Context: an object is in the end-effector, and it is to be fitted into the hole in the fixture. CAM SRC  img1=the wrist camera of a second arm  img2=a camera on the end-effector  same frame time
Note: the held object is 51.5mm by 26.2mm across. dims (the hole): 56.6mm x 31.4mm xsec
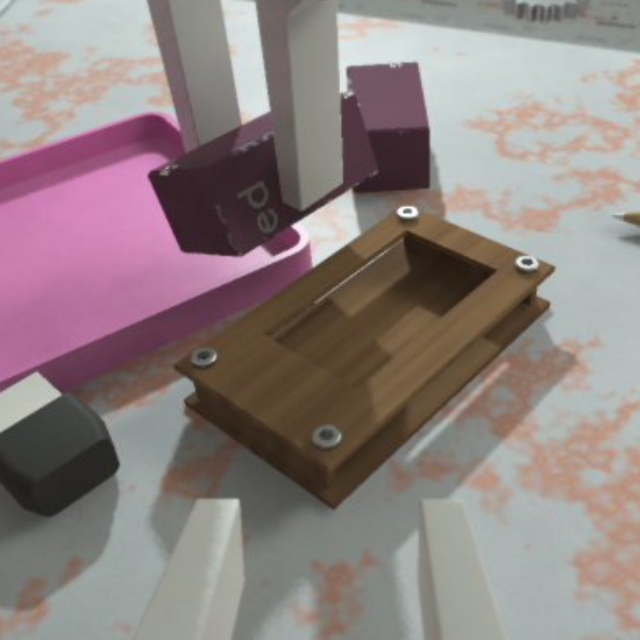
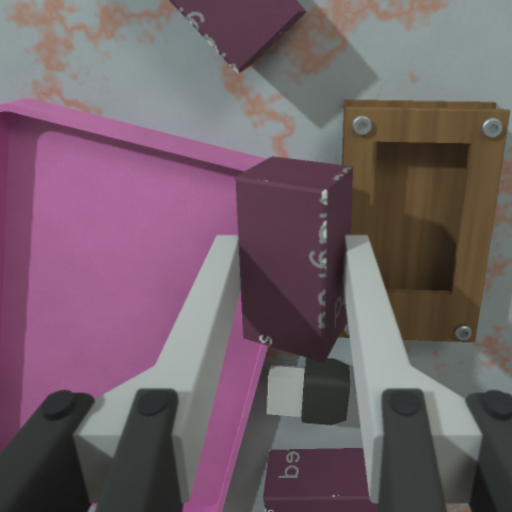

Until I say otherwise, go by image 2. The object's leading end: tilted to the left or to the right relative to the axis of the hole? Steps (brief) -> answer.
Leading end at (311, 238)
20 mm back along its center line: (283, 268)
If it were straight, that would be at (309, 273)
The difference has a component of 24.4 px to the left
At about 3.59 px/mm, that's 24.4 / 3.59 = 6.8 mm
Its back end leans asin(6.8 / 20) = 20° that way, so its leading end points to the right
Final answer: Right

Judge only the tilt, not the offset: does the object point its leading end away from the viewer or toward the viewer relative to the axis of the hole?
Away

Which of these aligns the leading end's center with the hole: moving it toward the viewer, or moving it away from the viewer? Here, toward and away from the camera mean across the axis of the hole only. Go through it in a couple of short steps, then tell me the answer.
Image 2: leading end at (311, 238), hole at (414, 222)
Image 1: leading end at (283, 212), hole at (384, 300)
Let g be the gap along the axis, d the offset away from image 2's camera, and s the offset to the right in image 2
s ≈ -34.1 mm
In image 2 it looks -6.5 mm out along the axis: 0.47 g + 0.86 d + 0.2 s = -6.5
In image 1 it looks 24.9 mm out along the axis: 0.78 g - 0.54 d - 0.32 s = 24.9
Solving: g = 13.2 mm, d = -6.8 mm
Final answer: Away

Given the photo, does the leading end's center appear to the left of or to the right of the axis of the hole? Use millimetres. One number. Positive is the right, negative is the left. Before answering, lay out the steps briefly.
Leading end at (311, 238), hole at (414, 222)
Gap along the axis ≈ 13.3 mm
Pushed straight in, it lands at (313, 219)
Its miss has a component of 99.8 px to the left
Scale that way ≈ 2.92 px/mm
Offset = 99.8 / 2.92 = 34.2 mm
Final answer: -34.2
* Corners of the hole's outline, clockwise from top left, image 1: (262, 333), (406, 230), (497, 270), (356, 389)
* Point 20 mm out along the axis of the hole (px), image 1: (381, 236)
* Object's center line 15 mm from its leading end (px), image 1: (263, 159)
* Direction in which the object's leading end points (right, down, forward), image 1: [0.30, 0.84, 0.45]
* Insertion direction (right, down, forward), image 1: [0.06, 0.73, 0.68]
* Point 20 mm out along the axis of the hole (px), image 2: (427, 251)
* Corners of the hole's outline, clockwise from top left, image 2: (373, 141), (471, 143), (452, 294), (364, 291)
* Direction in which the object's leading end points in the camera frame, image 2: [0.39, -0.27, 0.88]
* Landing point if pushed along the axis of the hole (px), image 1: (288, 253)
